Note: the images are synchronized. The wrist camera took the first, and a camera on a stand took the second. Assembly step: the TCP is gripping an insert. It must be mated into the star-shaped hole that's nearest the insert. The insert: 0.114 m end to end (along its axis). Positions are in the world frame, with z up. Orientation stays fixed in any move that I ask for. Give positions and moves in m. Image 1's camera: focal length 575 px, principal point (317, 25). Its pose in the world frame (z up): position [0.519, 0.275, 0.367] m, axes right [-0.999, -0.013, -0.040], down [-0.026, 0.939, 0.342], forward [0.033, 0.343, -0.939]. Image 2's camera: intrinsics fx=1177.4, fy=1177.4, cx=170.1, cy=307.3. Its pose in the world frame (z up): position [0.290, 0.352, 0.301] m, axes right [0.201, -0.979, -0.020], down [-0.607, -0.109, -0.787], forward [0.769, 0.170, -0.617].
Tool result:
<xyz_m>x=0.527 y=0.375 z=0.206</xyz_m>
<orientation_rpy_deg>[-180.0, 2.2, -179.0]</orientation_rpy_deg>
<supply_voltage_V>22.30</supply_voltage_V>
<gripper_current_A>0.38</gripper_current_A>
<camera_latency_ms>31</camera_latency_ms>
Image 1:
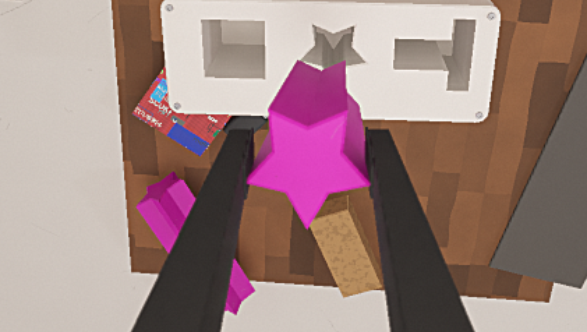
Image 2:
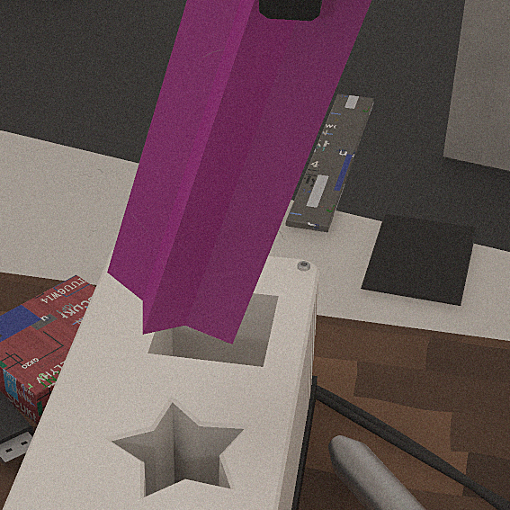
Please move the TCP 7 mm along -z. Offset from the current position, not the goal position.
x=0.000 y=0.000 z=-0.007
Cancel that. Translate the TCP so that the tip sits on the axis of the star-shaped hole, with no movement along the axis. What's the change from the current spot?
x=-0.005 y=-0.001 z=0.000
